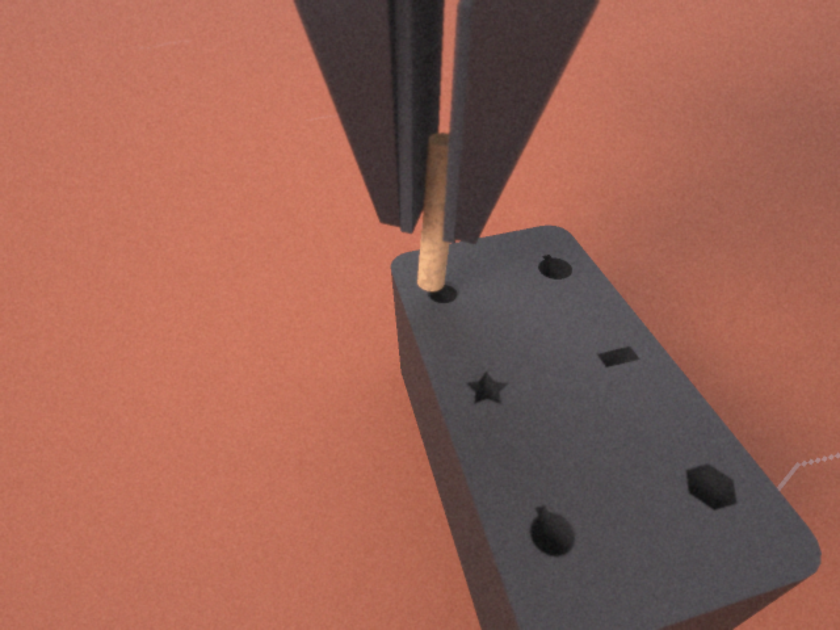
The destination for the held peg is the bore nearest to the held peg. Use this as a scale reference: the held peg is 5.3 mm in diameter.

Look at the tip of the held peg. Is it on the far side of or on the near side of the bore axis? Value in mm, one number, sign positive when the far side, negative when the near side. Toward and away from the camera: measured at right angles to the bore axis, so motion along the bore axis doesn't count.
-0.9
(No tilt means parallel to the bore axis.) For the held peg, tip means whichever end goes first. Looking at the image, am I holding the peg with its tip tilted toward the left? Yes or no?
Yes
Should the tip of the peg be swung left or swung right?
It should be swung right.
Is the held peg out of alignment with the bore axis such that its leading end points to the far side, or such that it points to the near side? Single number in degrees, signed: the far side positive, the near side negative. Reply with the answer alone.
-3
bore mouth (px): (443, 292)
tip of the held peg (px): (430, 282)
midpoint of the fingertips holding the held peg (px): (439, 210)
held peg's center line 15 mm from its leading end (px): (437, 216)
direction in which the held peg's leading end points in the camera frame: [-0.07, 0.74, 0.67]
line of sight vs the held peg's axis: 52°
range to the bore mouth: 10.5 cm
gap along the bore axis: 3.5 mm
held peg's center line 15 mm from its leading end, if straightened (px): (429, 218)
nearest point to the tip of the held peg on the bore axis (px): (443, 279)
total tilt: 7°
